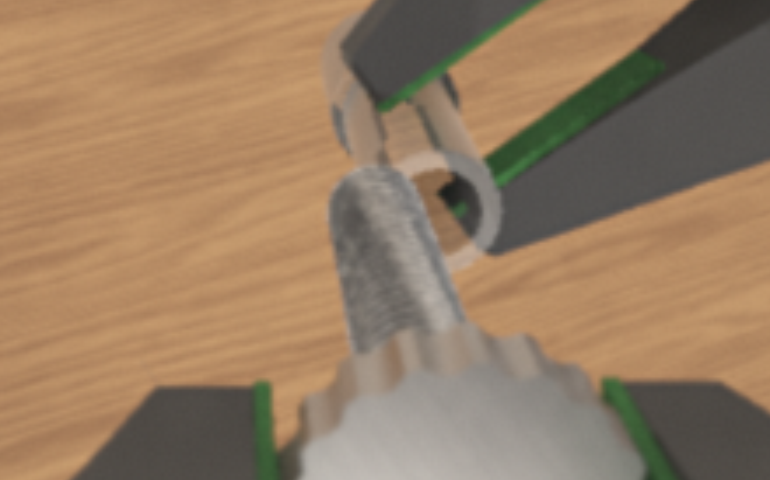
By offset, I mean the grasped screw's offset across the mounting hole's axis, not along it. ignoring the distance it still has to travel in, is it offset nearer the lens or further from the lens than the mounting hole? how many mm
nearer the lens, 6.7 mm
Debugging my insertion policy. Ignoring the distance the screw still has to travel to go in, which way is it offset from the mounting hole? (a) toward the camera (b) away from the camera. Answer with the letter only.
a
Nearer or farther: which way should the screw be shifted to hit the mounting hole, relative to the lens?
Farther
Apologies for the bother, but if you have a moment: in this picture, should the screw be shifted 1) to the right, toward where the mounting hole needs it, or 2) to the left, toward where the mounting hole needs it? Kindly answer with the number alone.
1
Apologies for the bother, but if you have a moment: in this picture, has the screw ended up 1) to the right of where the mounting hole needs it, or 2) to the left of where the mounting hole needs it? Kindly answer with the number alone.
2
